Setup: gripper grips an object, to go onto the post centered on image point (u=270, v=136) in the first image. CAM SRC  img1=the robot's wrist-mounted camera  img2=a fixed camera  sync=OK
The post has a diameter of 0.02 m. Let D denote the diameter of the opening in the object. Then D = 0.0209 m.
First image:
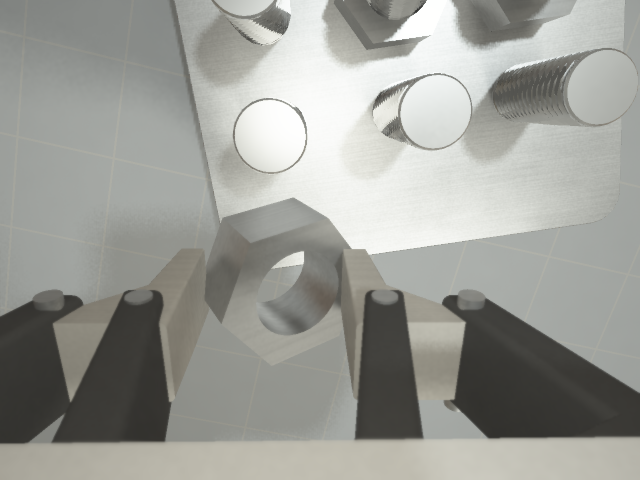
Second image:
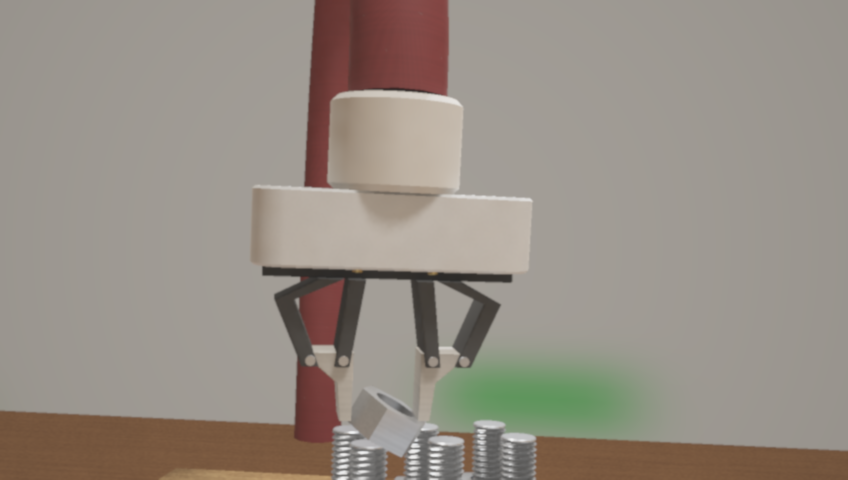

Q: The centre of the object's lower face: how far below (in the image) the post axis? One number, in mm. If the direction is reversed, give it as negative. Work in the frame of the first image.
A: 31.3
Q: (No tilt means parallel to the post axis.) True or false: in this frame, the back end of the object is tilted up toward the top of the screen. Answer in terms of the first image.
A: False
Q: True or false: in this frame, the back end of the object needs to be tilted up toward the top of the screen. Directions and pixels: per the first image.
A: True
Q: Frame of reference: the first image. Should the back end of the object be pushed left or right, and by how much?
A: Left, 28°
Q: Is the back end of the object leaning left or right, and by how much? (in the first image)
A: Right, 28°
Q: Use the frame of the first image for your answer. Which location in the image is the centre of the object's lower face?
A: [267, 265]
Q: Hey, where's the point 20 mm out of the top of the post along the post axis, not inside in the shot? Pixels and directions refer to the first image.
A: [263, 142]
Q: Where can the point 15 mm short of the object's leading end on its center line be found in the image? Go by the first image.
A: [295, 290]
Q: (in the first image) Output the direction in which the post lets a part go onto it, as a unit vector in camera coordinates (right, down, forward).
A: [-0.03, -0.27, 0.96]
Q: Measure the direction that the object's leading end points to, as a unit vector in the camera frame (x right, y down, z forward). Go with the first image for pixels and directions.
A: [-0.50, -0.34, 0.79]
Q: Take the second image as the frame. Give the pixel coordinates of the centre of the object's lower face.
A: [376, 435]
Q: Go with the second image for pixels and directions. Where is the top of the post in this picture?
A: [368, 443]
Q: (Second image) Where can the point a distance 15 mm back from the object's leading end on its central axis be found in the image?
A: [393, 408]
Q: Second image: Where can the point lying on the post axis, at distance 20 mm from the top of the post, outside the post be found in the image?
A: [370, 404]
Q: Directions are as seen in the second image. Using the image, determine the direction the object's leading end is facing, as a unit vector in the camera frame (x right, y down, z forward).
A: [-0.52, 0.86, -0.01]
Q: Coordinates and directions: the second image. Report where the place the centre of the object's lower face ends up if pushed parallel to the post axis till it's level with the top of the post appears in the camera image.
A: [376, 457]
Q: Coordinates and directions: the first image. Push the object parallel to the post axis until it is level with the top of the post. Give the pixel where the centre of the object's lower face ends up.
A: [270, 253]
